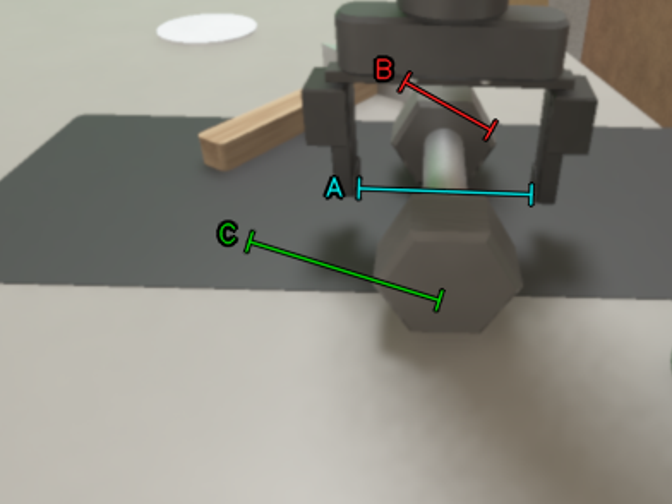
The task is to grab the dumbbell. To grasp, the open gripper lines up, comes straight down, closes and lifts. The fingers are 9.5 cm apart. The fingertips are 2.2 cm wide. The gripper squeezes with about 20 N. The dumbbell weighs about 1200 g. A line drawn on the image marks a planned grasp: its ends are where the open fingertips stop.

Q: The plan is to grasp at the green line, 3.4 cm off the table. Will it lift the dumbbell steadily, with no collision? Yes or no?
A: No
